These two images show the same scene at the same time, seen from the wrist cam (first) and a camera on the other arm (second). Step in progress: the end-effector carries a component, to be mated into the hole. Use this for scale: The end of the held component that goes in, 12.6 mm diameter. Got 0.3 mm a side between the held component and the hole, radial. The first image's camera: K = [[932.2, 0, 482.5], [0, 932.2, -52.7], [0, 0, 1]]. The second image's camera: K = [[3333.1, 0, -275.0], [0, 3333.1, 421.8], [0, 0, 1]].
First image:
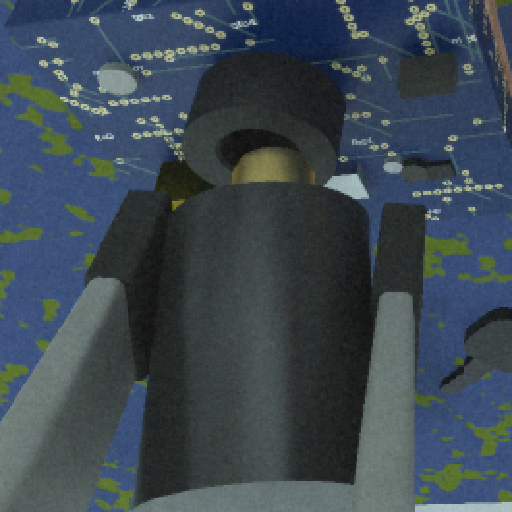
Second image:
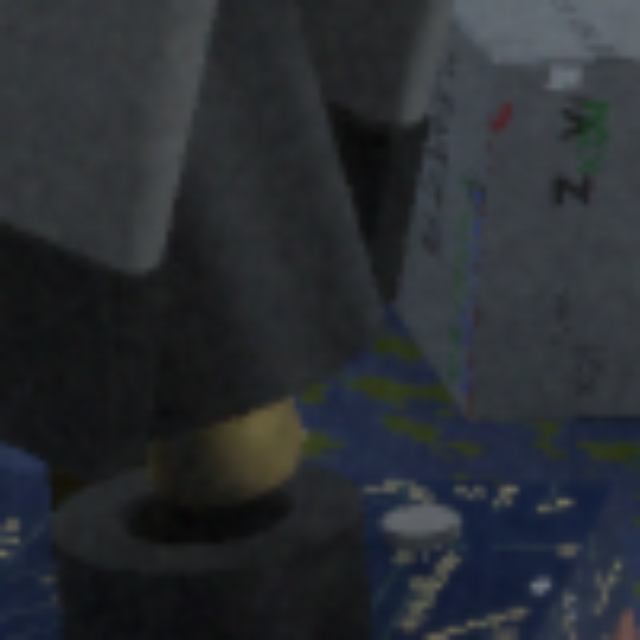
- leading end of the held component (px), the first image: (273, 162)
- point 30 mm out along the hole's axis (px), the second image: (169, 166)
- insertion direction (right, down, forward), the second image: [0.14, 0.94, 0.32]
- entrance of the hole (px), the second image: (204, 511)
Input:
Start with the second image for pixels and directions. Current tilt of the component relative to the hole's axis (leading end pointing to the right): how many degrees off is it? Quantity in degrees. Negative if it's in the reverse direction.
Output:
+10
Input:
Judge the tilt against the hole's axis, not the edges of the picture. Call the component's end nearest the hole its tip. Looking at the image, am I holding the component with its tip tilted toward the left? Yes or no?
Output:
No
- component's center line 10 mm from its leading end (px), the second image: (199, 366)
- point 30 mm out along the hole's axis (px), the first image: (218, 330)
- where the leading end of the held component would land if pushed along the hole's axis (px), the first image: (279, 135)
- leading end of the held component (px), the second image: (234, 477)
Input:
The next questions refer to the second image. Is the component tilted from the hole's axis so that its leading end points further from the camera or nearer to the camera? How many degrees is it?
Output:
1 deg further
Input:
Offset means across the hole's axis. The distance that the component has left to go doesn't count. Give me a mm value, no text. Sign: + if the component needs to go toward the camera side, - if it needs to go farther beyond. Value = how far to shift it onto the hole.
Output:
-6.5
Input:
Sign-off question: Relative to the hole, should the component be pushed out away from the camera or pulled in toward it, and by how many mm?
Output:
Out away from the camera, 6.5 mm
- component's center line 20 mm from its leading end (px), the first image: (267, 288)
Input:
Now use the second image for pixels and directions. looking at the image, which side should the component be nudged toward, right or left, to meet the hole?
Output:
left
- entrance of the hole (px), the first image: (259, 155)
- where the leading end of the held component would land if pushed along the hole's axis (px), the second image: (240, 537)
